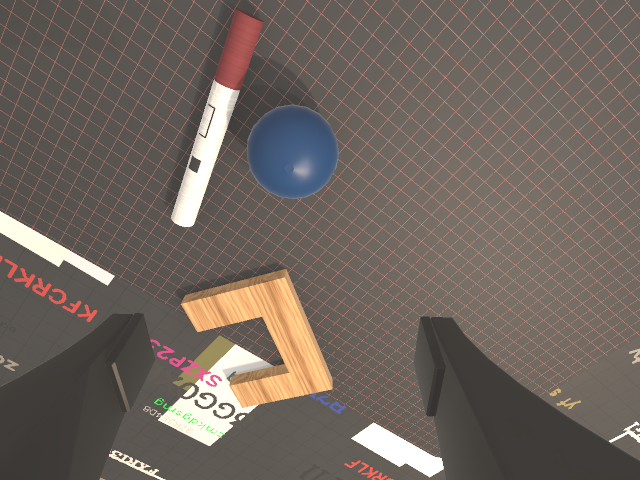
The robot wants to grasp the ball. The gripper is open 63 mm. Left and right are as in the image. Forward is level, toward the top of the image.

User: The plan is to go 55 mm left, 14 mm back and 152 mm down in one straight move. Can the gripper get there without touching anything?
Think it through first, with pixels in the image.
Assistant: Path of the gripper's tip: (282, 338) to (213, 170)
Height above the table: 197 mm to 45 mm
After 153 mm, a finger hits the ball at (282, 167).
Answer: No.
